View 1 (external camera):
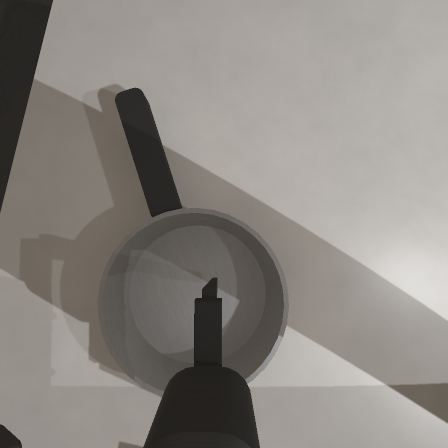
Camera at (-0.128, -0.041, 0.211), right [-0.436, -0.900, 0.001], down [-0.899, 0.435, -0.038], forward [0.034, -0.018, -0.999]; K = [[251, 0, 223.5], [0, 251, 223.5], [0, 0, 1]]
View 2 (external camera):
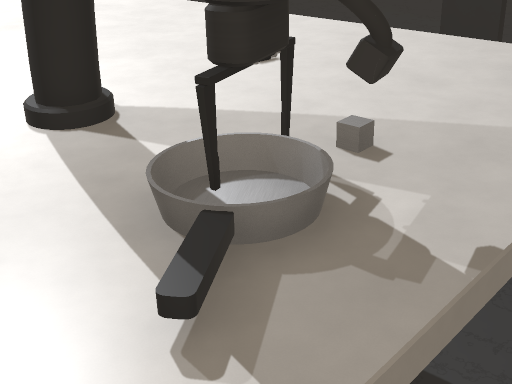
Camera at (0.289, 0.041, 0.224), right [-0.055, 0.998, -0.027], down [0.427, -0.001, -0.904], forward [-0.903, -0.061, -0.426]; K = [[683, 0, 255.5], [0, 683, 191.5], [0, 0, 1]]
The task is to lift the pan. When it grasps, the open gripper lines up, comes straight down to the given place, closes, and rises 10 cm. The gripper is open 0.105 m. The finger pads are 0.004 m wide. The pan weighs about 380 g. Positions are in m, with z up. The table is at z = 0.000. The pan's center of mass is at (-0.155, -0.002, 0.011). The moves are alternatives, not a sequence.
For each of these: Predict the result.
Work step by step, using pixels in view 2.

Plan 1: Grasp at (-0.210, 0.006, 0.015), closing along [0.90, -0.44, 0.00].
Open fingertips: (218, 187) and (283, 140)
Their height above the table: 0.015 m
Way in: clear.
The fingers overlap it by 0.018 m from their tips.
Width at the pads: 0.008 m
Once gripped, the pads press on it about 15° from head-on.
Weight: about 380 g
Center of mass: (238, 196), 0.071 m horizontally from the middle of where it's gripped
That's more twist than the pads can resist.
Answer: It swings in the fingers, since they grip too far from its center of mass.

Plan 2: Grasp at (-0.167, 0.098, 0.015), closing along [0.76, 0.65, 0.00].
Open fingertips: (327, 163) and (433, 209)
Their height above the table: 0.015 m
Way in: clear.
Between the pads: nothing. They close 0.009 m to the side of it.
Answer: The fingers miss it, and close on air.
